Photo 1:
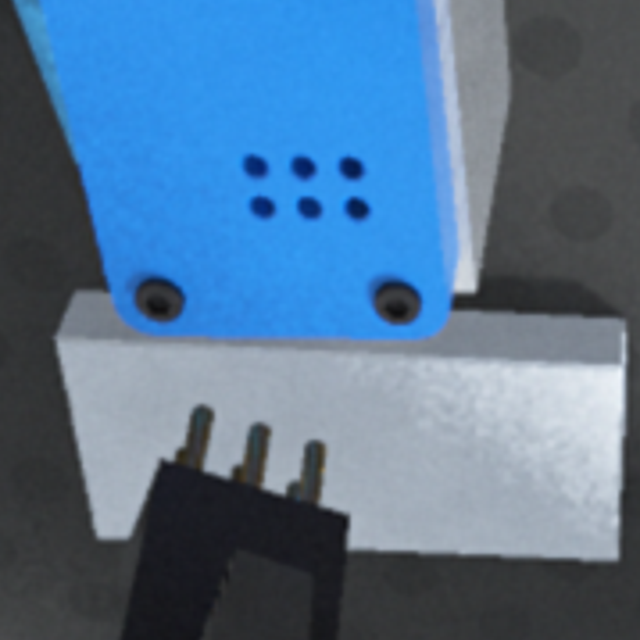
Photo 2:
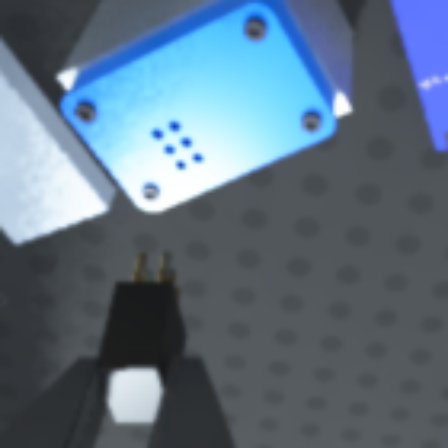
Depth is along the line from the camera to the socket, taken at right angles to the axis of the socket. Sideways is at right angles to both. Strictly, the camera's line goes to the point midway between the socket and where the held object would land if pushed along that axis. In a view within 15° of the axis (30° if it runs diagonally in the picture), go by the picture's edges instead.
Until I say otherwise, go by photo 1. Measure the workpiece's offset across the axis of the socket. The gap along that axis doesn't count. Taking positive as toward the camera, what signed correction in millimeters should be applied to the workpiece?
-3.8 mm
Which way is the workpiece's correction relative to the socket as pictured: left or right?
Left
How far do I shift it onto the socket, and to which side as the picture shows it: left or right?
2.1 mm to the left
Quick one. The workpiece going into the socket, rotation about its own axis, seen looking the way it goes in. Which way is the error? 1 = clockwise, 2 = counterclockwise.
1
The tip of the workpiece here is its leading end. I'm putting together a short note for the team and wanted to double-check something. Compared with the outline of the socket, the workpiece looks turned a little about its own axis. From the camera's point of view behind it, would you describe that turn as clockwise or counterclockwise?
Clockwise
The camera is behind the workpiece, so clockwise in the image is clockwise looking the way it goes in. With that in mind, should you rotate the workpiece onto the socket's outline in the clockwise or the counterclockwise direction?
Rotate it in the counterclockwise direction.
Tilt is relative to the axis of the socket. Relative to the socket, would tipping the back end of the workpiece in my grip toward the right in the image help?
No
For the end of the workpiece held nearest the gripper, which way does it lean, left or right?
right
